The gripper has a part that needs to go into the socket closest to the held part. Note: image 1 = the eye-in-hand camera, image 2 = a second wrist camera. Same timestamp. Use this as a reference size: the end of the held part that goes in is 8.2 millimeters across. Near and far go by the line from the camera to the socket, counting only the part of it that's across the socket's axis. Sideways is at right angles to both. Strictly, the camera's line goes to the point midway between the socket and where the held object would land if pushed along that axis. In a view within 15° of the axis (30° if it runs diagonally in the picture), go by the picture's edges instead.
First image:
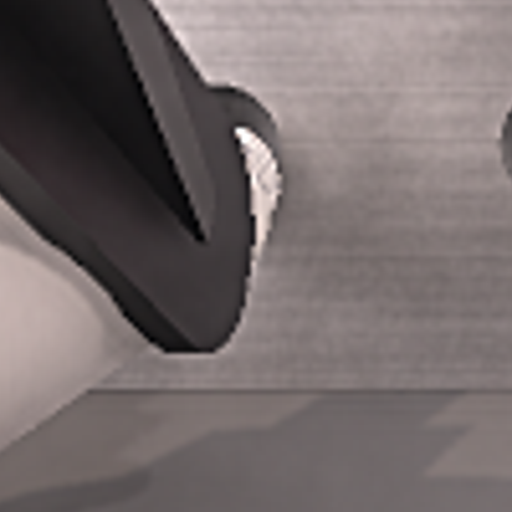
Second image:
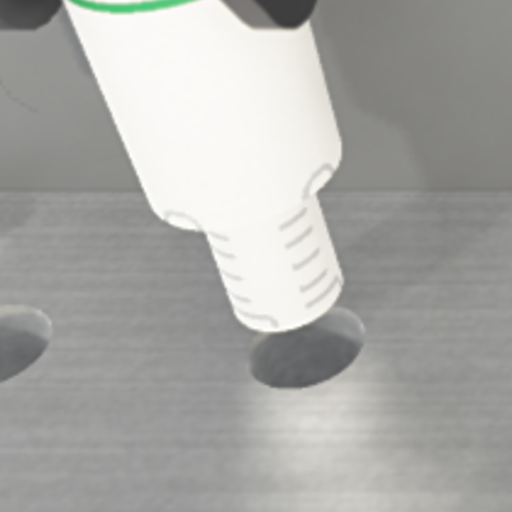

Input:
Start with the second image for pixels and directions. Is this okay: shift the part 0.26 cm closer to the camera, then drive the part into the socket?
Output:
Not yet. Tilt the part's rear end 4 degrees closer to the camera, pivoting on its tip. Then make that move, and guide it straight in.
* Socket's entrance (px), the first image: (218, 145)
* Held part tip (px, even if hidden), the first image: (221, 180)
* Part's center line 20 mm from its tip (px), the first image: (124, 221)
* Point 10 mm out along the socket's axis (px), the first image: (165, 156)
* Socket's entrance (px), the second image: (306, 346)
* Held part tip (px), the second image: (289, 296)
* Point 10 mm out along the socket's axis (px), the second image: (278, 254)
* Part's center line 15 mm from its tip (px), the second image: (238, 147)
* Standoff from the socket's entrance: 0.32 cm
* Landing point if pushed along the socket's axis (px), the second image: (298, 325)
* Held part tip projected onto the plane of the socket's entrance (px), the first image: (237, 176)

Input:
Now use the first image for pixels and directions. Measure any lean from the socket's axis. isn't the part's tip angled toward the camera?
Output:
no

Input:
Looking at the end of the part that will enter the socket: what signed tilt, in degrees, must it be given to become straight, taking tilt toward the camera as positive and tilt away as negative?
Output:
3°
